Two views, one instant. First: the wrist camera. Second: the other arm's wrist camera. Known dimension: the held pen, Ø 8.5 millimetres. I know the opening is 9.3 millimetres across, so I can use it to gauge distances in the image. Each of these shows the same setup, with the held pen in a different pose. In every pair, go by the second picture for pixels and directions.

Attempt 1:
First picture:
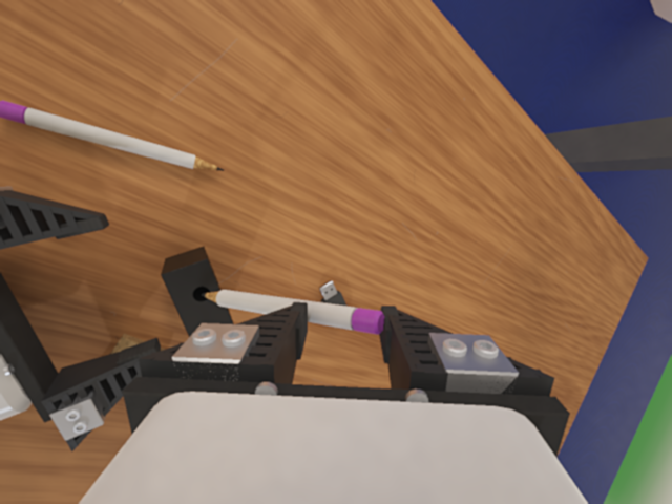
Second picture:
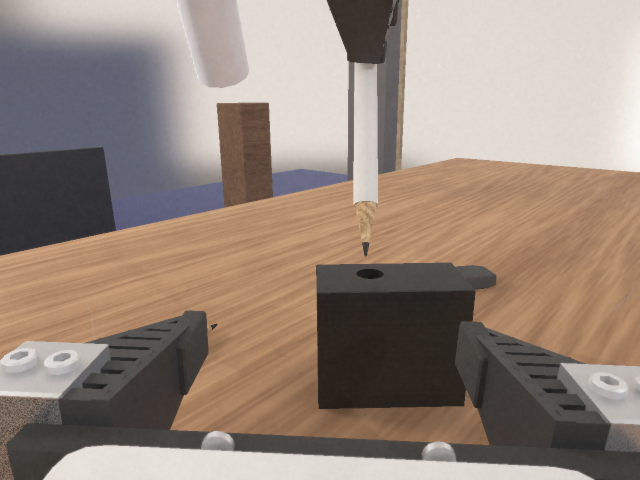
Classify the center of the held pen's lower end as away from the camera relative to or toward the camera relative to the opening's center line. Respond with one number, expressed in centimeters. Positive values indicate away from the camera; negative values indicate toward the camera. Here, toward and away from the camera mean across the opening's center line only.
0.1

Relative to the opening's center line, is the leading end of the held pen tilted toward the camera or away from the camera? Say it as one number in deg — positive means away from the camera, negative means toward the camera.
-32

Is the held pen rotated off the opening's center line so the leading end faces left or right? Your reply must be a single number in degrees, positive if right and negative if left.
1
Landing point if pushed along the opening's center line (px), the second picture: (365, 272)
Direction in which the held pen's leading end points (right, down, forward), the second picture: [-0.03, 0.97, -0.26]

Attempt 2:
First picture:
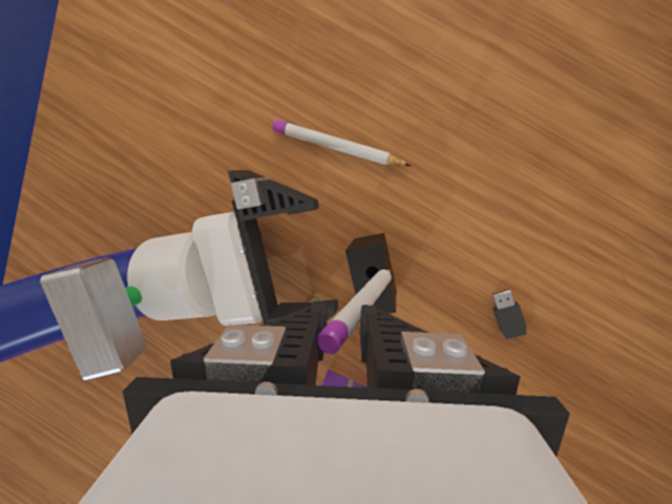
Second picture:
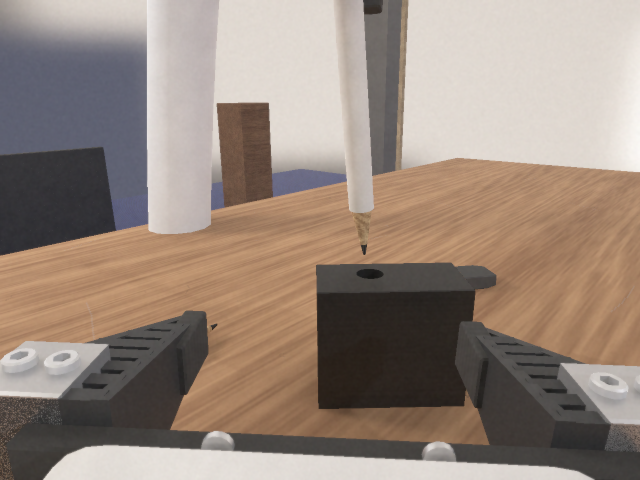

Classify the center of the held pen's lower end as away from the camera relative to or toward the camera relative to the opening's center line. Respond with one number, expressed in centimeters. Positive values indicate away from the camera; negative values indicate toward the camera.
1.2

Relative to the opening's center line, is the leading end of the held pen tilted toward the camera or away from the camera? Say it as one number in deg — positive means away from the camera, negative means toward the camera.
9

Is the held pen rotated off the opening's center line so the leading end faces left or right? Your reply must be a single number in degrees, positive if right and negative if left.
4
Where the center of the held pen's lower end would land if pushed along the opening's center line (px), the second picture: (364, 261)
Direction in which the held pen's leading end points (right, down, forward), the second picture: [0.10, 0.90, 0.43]

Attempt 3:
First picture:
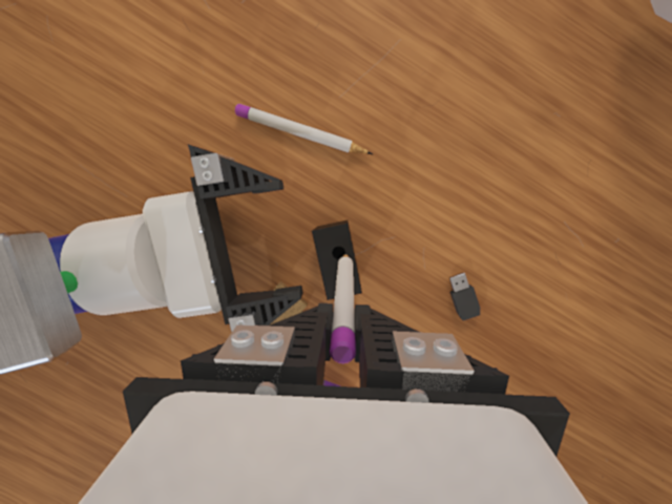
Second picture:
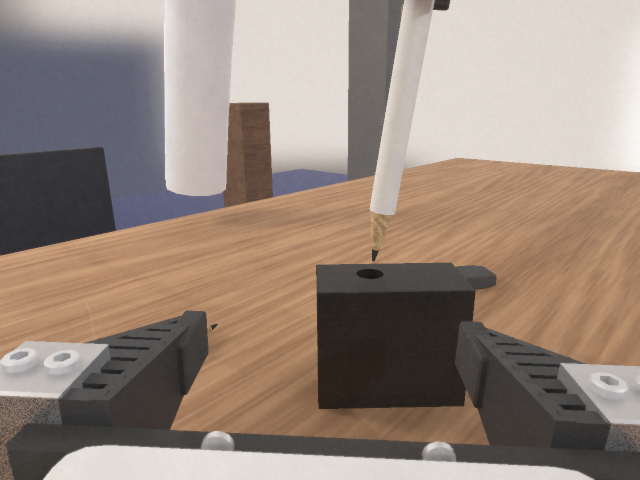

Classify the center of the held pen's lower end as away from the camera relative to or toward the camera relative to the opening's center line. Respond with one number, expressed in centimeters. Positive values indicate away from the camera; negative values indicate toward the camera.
0.5

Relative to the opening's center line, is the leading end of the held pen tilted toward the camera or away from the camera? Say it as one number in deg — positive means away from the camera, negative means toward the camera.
1

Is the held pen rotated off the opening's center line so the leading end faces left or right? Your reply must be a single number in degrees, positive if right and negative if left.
-8
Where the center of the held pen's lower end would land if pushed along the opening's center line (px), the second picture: (373, 268)
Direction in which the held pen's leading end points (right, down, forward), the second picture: [-0.12, 0.94, 0.32]

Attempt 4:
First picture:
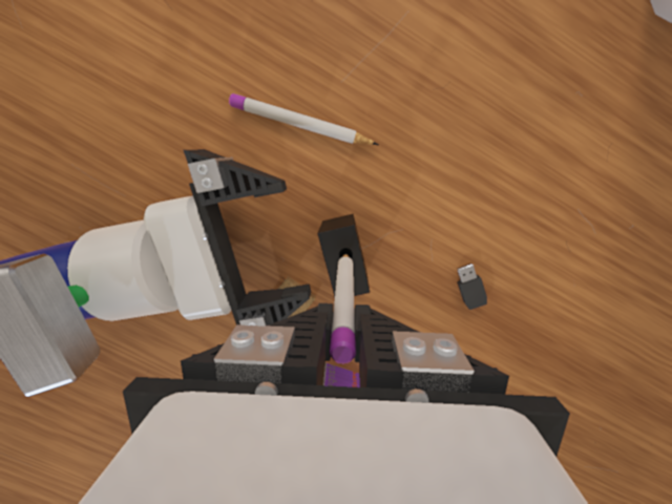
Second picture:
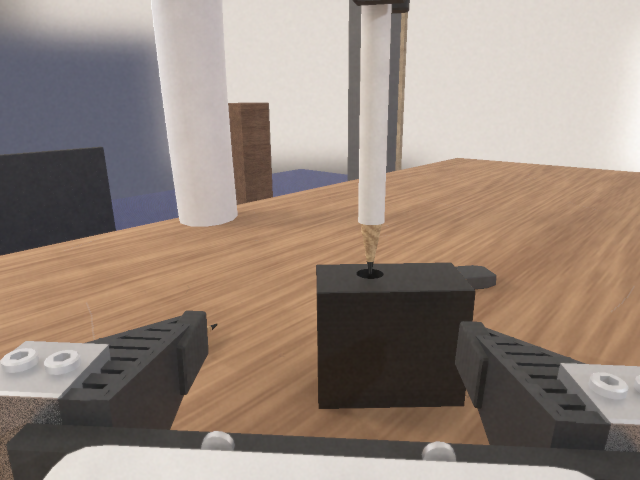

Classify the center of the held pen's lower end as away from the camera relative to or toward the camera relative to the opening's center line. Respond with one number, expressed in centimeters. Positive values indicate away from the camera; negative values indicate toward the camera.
0.0

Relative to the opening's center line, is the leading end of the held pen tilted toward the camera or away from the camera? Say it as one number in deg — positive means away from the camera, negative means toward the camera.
0

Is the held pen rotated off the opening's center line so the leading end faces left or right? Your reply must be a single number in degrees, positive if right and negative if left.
0
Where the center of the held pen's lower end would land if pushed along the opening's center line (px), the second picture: (370, 273)
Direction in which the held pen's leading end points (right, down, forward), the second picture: [0.01, 0.95, 0.30]

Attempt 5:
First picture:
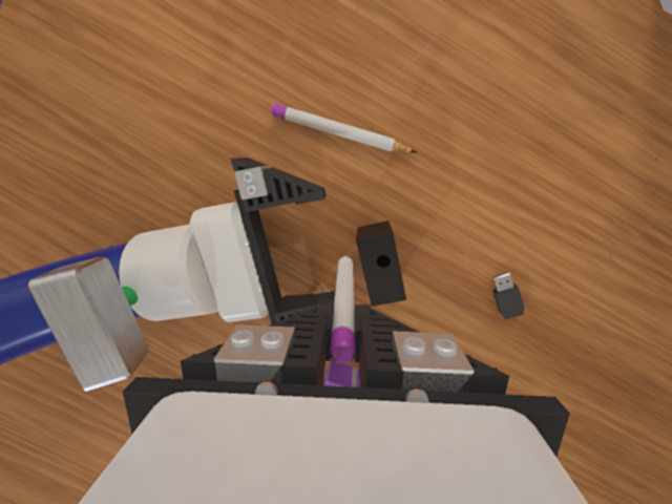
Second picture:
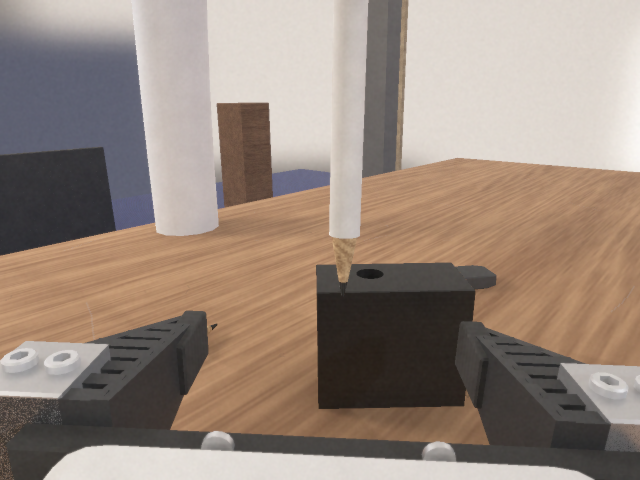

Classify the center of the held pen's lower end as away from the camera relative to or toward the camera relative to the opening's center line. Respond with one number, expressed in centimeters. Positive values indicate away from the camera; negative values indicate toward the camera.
-2.4

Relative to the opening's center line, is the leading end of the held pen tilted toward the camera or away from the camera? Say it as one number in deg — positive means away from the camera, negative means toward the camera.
-3

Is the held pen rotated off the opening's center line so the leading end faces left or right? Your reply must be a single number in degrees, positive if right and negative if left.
-1
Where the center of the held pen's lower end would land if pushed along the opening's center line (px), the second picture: (342, 303)
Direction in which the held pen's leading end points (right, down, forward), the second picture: [-0.01, 0.97, 0.25]
